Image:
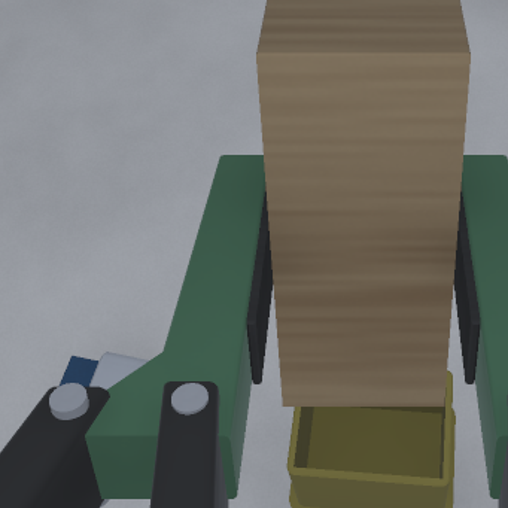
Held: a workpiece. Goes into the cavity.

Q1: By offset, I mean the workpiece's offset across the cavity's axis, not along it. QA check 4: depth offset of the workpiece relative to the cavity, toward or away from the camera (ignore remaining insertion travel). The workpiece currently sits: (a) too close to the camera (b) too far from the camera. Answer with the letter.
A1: b

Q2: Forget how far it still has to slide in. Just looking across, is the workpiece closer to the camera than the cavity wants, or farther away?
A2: farther away

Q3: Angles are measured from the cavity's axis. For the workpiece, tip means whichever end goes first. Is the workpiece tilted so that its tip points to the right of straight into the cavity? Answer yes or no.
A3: no

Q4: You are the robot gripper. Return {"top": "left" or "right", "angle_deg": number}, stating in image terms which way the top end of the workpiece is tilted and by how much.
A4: {"top": "right", "angle_deg": 3}

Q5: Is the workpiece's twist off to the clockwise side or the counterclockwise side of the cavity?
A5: counterclockwise

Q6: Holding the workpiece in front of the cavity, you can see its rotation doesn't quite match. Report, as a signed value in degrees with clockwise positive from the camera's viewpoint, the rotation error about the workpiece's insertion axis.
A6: -5 degrees

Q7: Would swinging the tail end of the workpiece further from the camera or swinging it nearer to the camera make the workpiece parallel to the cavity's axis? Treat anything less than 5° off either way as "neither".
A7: Nearer
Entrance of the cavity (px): (372, 420)
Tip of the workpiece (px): (363, 365)
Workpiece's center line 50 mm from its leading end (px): (363, 156)
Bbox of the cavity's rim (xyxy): [293, 365, 446, 478]
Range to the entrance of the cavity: 21.4 cm
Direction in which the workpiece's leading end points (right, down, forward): [0.00, 0.82, 0.57]
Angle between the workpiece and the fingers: 90°
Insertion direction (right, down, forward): [0.03, 0.57, 0.82]
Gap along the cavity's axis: 31 mm
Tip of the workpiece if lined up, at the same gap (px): (368, 368)
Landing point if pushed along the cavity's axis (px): (367, 417)
